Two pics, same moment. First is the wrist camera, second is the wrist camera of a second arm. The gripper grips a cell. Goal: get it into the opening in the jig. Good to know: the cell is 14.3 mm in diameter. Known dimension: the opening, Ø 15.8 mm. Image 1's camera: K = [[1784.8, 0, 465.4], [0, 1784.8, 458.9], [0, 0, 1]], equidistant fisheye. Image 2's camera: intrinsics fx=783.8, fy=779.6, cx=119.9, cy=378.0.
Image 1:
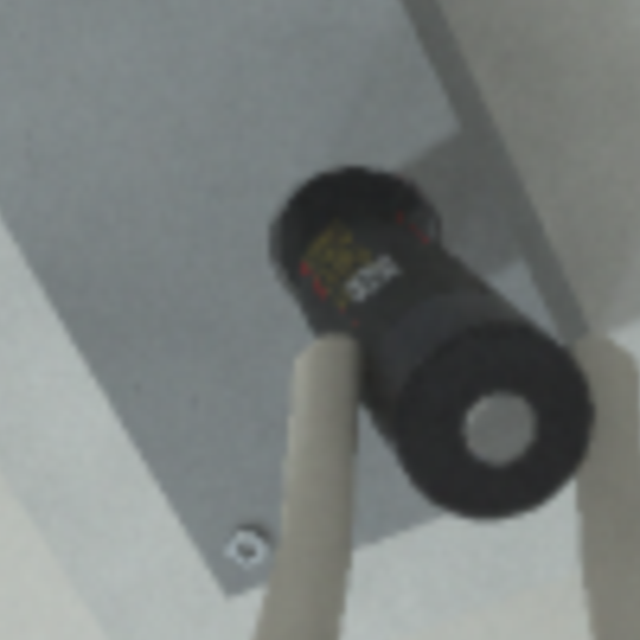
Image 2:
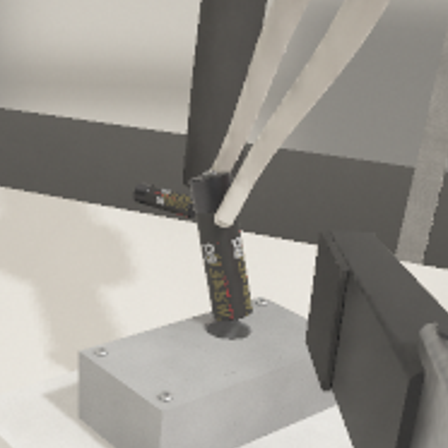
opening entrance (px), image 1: (356, 245)
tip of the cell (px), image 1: (369, 283)
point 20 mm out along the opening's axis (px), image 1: (343, 331)
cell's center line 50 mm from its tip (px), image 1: (497, 425)
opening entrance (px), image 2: (227, 328)
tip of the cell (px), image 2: (233, 315)
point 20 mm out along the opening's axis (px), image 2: (233, 277)
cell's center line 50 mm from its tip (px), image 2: (209, 175)
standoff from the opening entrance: 4.5 mm
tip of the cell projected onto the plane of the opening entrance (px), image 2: (231, 326)
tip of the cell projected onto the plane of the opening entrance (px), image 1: (372, 265)
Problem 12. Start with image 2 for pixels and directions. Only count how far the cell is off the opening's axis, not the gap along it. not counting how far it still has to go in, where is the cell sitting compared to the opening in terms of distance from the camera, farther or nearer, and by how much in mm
farther, 2.2 mm
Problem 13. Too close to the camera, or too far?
Too far.
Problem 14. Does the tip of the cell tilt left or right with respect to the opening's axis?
right
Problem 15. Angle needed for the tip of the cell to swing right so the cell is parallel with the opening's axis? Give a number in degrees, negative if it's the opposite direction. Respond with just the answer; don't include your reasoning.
-16
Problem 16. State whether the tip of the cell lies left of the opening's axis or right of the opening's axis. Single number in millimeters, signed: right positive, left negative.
1.4
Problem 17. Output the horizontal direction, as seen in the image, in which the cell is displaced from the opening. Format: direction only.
right
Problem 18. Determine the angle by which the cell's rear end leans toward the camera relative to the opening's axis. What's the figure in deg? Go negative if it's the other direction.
-8
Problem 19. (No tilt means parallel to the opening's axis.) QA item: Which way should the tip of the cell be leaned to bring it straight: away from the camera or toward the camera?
The tip should be leaned 8° away from the camera.
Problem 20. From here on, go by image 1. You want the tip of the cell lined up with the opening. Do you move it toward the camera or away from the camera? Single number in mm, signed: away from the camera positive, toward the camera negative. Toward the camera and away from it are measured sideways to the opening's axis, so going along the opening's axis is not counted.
-1.9
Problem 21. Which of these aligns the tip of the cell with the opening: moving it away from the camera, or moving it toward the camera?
toward
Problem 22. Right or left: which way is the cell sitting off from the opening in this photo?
right
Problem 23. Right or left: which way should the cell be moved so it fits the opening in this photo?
left
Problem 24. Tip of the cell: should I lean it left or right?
Right.
